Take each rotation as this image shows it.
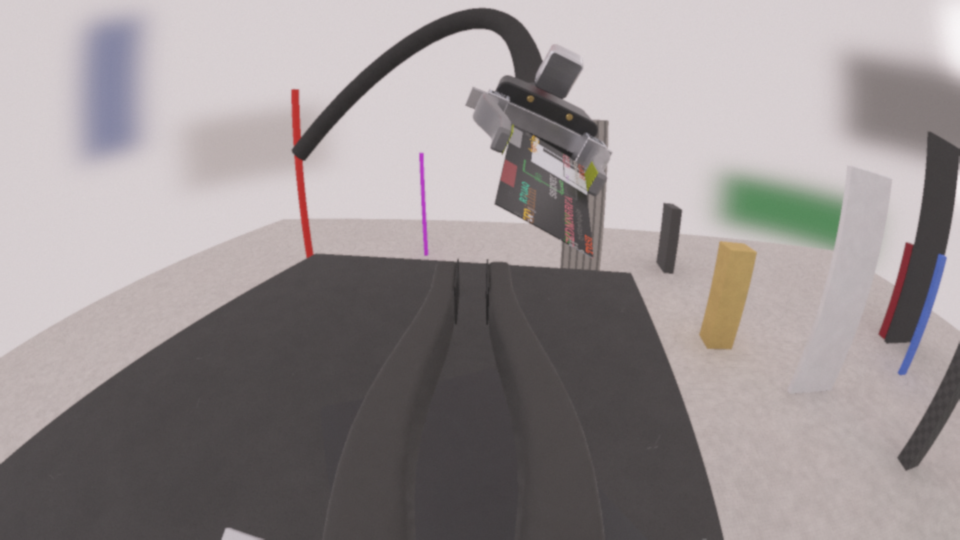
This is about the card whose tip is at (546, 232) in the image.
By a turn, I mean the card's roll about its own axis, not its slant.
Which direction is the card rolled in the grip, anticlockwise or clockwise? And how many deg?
Clockwise, 7 deg
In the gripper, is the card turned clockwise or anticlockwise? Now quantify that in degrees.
Clockwise, 7 deg
